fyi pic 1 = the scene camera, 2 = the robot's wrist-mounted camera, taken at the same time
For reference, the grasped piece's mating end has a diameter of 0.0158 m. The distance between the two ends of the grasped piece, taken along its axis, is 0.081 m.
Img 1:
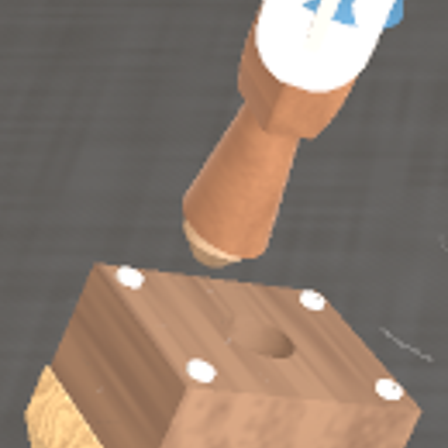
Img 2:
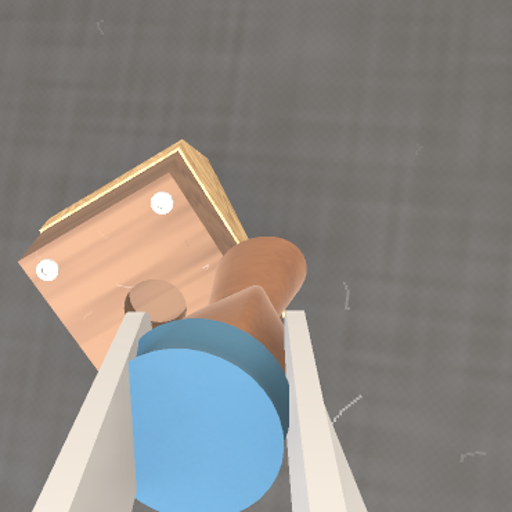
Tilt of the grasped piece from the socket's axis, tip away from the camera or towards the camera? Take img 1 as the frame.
away

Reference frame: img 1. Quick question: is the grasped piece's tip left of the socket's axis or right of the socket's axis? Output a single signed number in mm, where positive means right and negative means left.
-16

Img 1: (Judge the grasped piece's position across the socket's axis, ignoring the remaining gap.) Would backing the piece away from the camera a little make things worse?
Yes

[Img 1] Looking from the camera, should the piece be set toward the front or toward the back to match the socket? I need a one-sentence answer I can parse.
It should be set toward the front.
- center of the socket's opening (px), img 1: (258, 336)
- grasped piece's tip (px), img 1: (209, 256)
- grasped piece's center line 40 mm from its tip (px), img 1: (279, 103)
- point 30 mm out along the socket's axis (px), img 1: (315, 207)
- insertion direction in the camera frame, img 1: [-0.40, 0.89, 0.22]
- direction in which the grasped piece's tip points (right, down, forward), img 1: [-0.40, 0.83, 0.38]
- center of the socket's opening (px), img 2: (155, 308)
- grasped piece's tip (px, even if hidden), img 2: (265, 262)
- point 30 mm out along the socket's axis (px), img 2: (139, 362)
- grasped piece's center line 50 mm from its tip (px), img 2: (225, 350)
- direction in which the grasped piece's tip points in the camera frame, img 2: [0.15, -0.31, 0.94]
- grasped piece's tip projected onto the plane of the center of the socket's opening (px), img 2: (265, 261)
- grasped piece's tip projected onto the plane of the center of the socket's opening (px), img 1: (207, 259)

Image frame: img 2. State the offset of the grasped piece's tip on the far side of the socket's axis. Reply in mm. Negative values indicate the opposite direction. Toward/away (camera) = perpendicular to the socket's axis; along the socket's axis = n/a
-17
